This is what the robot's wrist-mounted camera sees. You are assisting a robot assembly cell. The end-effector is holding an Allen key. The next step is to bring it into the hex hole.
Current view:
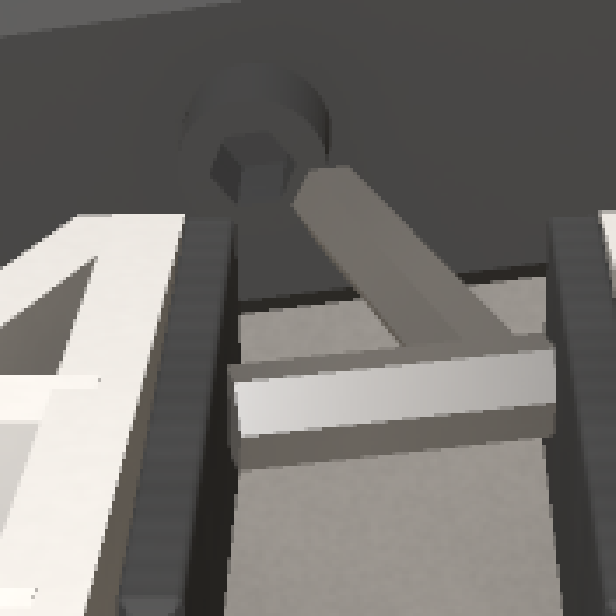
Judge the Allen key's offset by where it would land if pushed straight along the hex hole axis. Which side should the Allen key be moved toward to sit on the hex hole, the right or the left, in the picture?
left
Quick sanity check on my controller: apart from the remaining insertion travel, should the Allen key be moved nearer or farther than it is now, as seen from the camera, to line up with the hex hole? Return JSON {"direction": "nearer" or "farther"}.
{"direction": "farther"}
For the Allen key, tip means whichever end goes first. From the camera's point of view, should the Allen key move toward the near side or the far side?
Toward the far side.
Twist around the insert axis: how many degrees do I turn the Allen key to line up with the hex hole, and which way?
8.0°, counterclockwise
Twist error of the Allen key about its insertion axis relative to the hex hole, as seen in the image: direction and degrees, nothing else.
clockwise 8.0°
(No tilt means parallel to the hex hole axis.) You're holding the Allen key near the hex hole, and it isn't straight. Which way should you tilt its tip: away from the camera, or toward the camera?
toward
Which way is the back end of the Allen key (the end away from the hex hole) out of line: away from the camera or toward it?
Toward it
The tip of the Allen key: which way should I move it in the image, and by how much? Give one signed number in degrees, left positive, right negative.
-12.7°
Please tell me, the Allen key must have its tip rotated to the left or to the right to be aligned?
To the right.
